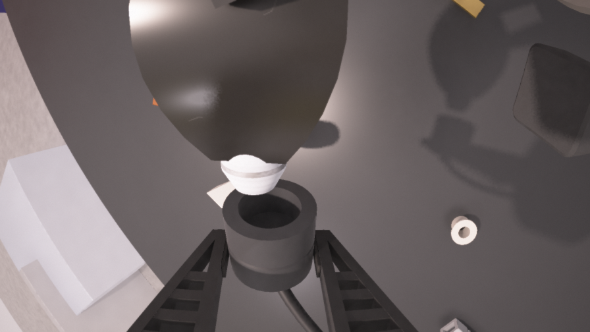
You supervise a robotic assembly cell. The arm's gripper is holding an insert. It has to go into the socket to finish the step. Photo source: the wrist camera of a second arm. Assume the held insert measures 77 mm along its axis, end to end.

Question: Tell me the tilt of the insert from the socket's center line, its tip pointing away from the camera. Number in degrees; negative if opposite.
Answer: -5
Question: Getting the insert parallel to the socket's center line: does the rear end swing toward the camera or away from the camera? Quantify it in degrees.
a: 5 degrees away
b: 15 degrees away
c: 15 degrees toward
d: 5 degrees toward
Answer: d
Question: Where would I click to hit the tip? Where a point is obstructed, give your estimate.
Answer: (255, 183)
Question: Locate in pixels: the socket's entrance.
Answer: (269, 206)
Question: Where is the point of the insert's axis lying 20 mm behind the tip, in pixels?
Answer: (251, 112)
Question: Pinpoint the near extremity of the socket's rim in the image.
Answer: (271, 228)
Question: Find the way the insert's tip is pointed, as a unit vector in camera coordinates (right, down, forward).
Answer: [-0.01, 0.88, 0.47]
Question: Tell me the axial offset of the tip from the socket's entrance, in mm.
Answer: 8 mm
